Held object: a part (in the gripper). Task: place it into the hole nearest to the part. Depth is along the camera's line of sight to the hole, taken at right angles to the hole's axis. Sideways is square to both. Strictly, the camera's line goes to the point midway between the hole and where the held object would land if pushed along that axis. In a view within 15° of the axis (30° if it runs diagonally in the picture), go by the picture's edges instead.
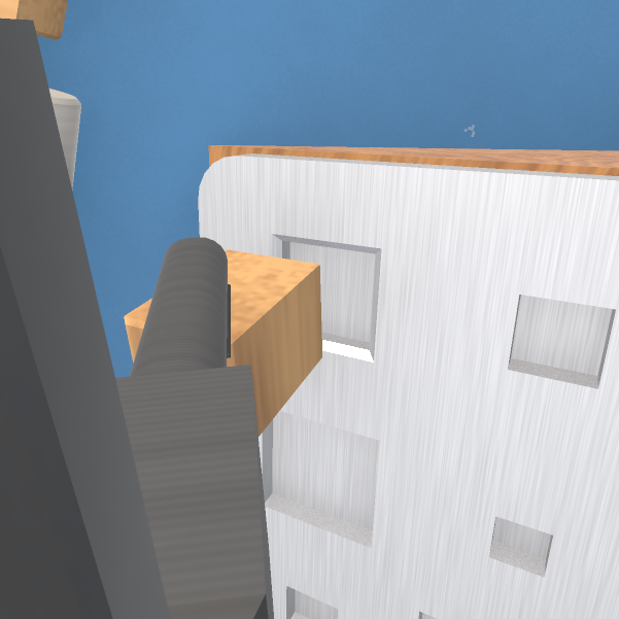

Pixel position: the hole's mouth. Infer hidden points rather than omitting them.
(322, 297)
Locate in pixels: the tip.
(277, 301)
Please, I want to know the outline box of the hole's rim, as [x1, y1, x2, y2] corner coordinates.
[277, 242, 372, 353]
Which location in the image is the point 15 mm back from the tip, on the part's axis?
(243, 331)
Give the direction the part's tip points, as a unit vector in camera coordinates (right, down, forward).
[0.46, -0.40, 0.79]
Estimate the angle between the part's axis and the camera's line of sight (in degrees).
40°
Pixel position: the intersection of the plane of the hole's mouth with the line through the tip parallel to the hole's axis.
(297, 288)
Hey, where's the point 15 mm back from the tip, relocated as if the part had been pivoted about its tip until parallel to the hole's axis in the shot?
(243, 323)
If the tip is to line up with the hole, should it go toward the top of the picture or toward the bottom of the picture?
down
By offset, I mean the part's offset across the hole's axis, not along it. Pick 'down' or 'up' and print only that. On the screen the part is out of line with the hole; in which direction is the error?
up
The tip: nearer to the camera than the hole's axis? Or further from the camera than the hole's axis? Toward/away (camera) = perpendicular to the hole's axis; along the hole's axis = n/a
further
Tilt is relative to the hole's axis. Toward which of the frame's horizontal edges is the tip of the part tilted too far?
Toward the top edge
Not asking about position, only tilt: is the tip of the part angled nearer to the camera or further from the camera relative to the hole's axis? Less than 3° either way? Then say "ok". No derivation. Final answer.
nearer
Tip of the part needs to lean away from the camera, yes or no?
Yes
